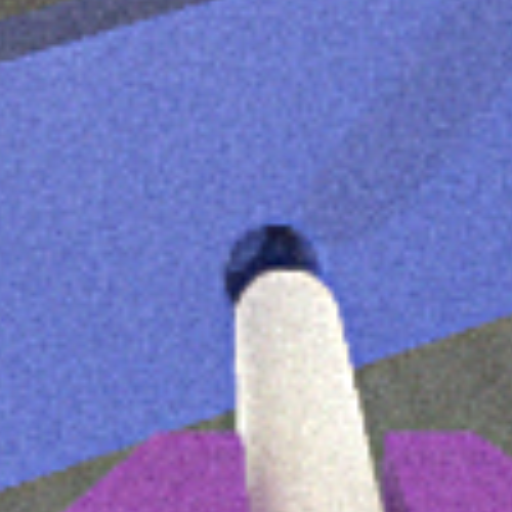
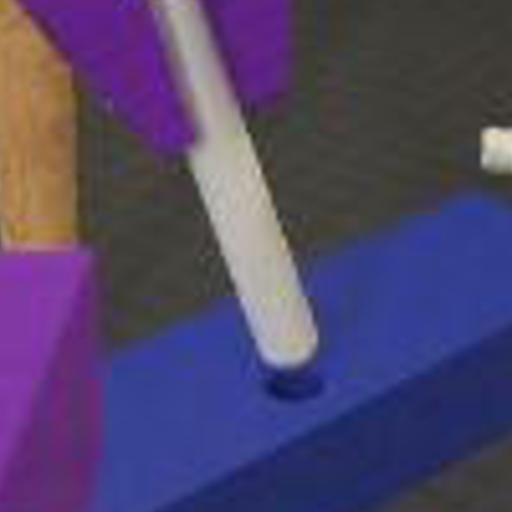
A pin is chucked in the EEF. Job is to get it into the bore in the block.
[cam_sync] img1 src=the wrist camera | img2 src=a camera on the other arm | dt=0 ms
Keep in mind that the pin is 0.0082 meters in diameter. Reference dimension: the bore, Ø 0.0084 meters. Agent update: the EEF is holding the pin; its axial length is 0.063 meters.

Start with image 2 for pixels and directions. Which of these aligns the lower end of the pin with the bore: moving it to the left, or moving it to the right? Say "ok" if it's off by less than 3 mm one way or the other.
ok
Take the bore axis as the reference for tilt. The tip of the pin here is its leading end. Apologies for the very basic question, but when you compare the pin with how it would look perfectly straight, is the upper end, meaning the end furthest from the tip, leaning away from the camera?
No
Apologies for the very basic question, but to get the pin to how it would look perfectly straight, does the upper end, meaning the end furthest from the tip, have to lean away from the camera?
Yes
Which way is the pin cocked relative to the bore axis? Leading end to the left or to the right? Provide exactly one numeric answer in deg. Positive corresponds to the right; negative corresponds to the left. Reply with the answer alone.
+14
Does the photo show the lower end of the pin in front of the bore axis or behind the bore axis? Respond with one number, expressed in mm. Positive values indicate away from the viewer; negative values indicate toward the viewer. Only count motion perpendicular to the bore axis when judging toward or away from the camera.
-2
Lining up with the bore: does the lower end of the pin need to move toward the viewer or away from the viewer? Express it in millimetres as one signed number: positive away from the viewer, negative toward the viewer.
+2
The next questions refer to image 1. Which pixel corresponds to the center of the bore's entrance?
[275, 275]
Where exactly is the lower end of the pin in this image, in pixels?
[284, 306]
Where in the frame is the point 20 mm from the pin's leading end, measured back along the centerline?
[295, 390]
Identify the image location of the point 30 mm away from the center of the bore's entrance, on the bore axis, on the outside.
[411, 390]
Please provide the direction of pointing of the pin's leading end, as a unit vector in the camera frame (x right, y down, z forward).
[0.00, -0.27, 0.96]
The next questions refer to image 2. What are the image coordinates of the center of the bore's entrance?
[295, 381]
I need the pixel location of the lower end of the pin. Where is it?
[294, 359]
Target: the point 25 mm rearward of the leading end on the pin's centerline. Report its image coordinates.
[243, 216]
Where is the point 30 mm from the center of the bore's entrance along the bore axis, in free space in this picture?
[289, 188]
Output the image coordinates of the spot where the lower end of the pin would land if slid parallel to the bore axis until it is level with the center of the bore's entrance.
[295, 387]
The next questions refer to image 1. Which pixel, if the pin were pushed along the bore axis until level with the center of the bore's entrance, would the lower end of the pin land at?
[267, 291]
